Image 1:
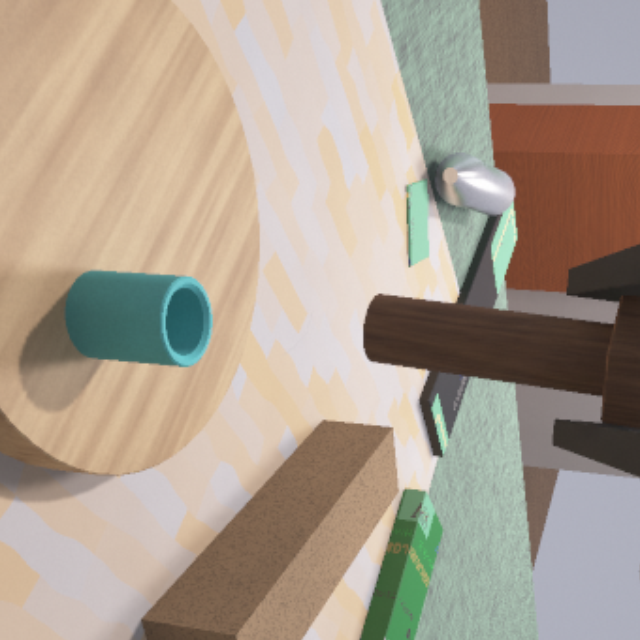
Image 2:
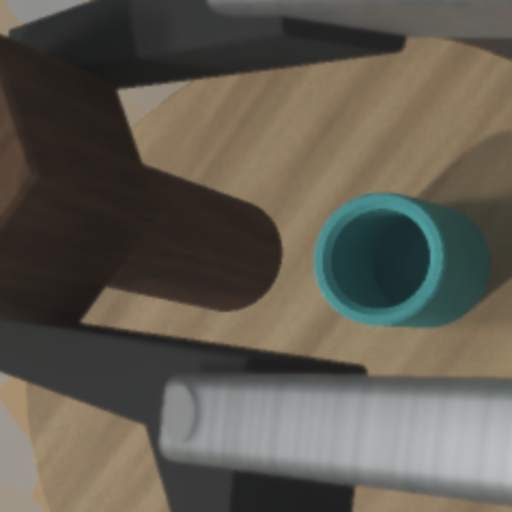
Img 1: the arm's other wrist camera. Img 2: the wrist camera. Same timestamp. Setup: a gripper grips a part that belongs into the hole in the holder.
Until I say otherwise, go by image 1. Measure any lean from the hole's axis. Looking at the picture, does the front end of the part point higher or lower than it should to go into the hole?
higher
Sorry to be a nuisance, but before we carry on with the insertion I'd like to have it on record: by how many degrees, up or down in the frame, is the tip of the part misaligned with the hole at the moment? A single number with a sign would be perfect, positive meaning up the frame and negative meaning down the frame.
+3°
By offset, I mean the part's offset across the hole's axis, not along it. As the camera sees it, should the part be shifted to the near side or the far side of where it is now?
the near side
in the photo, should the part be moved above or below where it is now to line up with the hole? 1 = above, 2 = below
2
